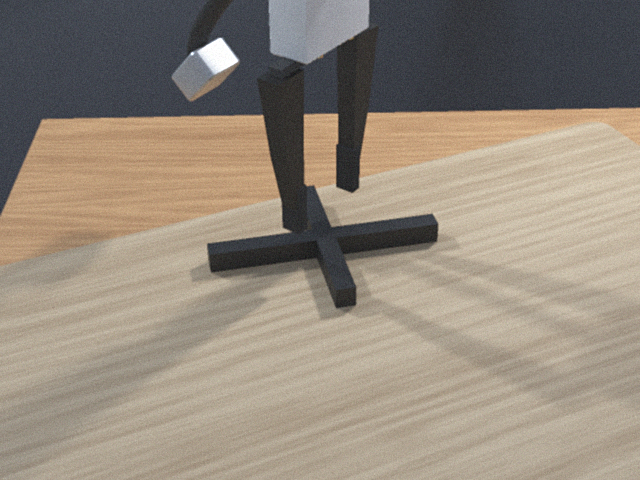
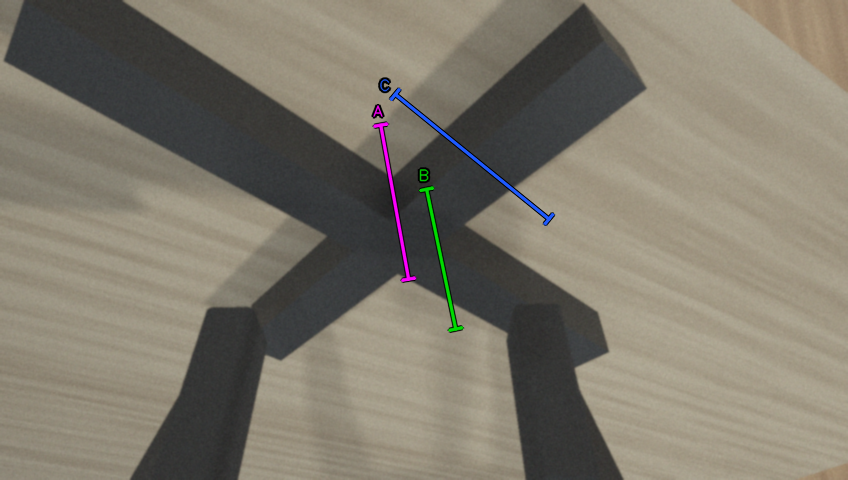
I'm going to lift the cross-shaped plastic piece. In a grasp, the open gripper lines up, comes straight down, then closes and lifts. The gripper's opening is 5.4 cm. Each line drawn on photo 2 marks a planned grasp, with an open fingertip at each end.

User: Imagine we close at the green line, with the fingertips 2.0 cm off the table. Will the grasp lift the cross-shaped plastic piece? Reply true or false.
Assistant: false

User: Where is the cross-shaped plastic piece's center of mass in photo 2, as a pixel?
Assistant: (395, 226)
